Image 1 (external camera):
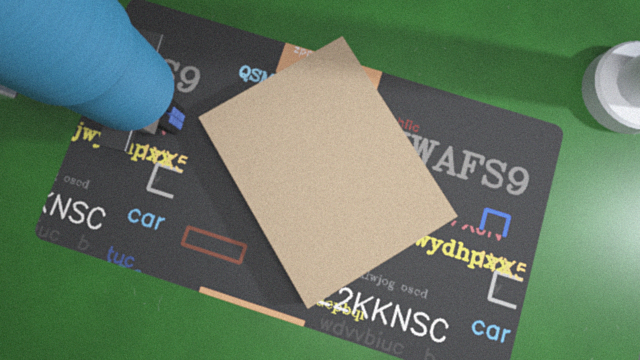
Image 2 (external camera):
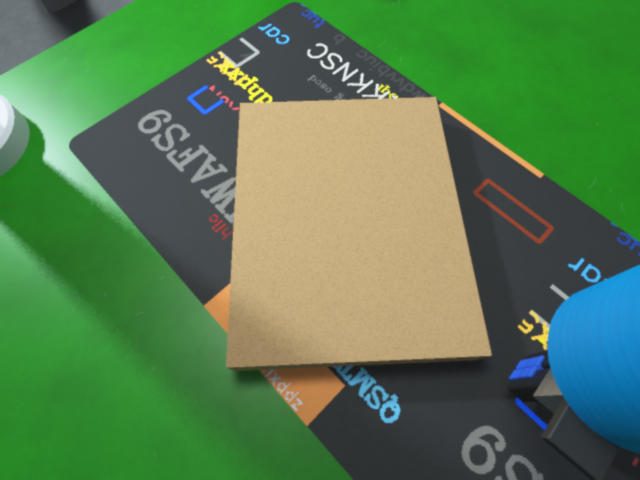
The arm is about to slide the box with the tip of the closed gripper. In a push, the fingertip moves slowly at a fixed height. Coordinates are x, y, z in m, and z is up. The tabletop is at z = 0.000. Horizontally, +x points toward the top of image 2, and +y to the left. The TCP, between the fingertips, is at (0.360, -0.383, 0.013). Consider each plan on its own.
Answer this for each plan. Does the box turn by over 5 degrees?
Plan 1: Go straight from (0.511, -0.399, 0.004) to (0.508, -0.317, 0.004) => Yes.
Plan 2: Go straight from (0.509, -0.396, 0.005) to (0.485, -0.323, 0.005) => No.
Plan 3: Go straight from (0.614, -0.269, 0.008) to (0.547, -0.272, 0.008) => No.
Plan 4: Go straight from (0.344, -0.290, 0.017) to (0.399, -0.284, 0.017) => No.
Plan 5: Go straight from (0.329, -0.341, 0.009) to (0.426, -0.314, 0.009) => Yes.
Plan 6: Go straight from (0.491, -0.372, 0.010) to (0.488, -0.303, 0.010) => Yes.
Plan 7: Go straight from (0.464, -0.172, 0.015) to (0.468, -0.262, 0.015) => No.
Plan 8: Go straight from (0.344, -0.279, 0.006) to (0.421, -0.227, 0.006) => Yes.
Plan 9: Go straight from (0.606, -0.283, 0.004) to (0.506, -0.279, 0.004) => No.
